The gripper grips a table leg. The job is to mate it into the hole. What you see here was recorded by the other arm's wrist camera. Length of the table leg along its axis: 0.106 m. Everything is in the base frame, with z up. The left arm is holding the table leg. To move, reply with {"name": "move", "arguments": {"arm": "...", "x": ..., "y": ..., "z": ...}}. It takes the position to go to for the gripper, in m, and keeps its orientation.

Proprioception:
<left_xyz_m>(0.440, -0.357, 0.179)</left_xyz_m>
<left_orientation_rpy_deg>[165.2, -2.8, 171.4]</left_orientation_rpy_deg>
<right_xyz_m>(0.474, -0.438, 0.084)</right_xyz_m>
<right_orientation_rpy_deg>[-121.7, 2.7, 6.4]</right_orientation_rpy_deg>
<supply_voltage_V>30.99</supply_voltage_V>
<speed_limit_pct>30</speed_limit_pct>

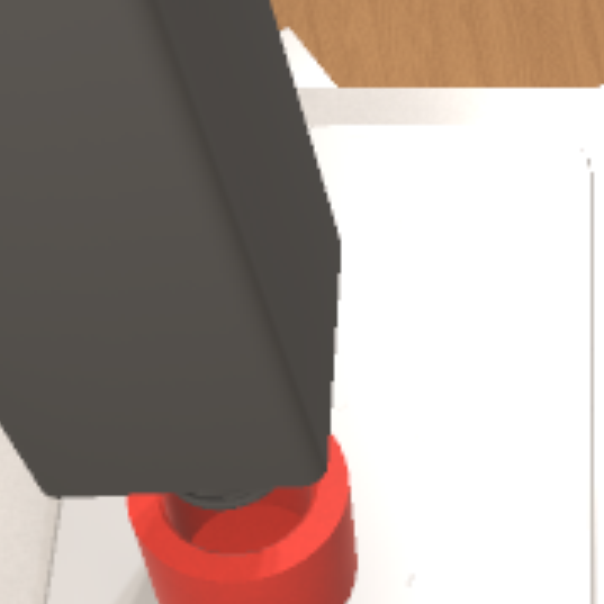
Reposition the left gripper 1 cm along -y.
{"name": "move", "arguments": {"arm": "left", "x": 0.440, "y": -0.367, "z": 0.179}}

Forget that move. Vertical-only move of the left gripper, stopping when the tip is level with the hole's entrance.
{"name": "move", "arguments": {"arm": "left", "x": 0.440, "y": -0.357, "z": 0.173}}
